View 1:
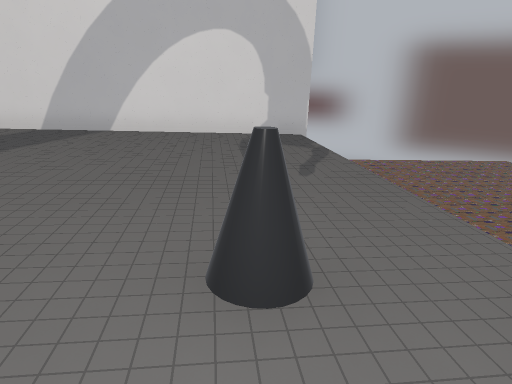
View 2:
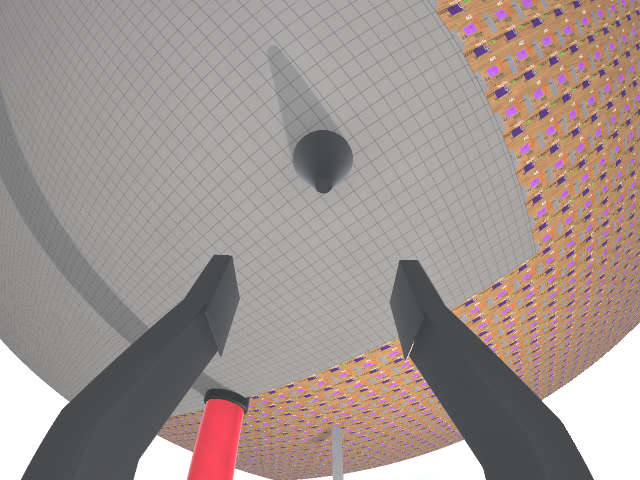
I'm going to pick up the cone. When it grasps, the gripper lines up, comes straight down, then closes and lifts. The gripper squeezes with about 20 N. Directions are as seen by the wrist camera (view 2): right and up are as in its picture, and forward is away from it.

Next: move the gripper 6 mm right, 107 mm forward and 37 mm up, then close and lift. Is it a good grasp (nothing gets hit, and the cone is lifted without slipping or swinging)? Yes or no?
No

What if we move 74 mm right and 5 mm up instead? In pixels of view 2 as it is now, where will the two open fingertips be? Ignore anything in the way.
[422, 266] and [533, 265]

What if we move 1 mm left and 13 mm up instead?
[233, 244] and [392, 249]

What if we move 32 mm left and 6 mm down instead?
[167, 290] and [312, 299]

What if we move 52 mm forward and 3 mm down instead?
[263, 270] and [370, 273]
